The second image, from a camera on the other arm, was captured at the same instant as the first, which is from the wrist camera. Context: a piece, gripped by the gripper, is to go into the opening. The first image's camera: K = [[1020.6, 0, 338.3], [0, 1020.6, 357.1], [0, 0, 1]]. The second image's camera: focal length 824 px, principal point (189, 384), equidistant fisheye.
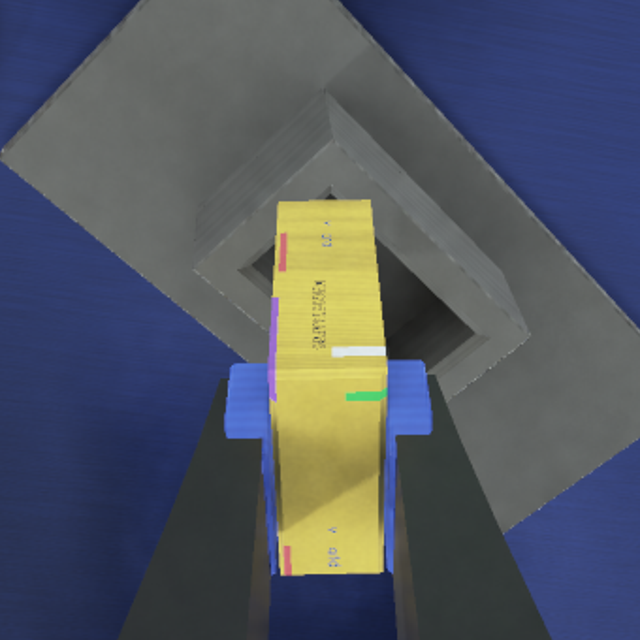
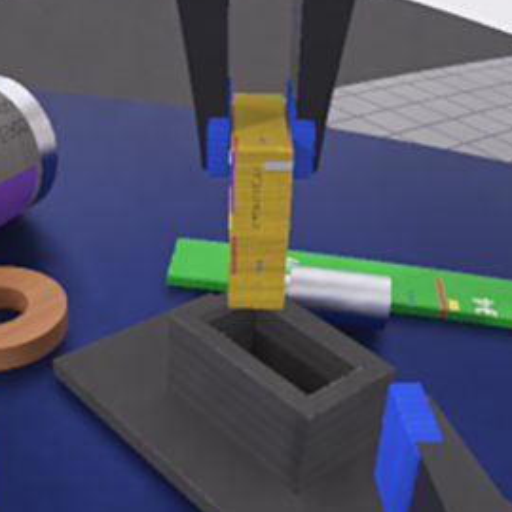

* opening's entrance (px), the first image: (367, 305)
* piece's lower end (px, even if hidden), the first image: (326, 294)
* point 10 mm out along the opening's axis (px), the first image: (374, 338)
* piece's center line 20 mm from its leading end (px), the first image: (327, 378)
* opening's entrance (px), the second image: (281, 340)
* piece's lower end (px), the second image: (254, 272)
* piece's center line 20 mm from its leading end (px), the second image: (257, 198)
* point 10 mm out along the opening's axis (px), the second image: (286, 304)
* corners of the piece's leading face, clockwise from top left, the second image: (232, 240), (274, 241), (279, 309), (231, 308)
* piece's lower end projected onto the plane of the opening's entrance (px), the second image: (250, 316)
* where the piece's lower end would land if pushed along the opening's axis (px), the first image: (320, 254)
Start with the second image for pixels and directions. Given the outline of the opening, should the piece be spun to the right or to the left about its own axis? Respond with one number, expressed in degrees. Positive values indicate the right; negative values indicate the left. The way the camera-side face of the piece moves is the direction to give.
+42
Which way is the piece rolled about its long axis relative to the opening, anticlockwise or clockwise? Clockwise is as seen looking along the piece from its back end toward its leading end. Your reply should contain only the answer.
clockwise
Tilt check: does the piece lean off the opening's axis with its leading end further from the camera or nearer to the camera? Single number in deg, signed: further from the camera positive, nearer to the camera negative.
+3
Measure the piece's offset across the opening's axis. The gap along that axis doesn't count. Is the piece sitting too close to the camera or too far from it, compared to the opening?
Too far
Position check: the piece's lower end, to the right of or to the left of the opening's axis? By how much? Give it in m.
0.0081 m left
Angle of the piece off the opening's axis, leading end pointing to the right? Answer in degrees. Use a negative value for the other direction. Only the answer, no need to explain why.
+3
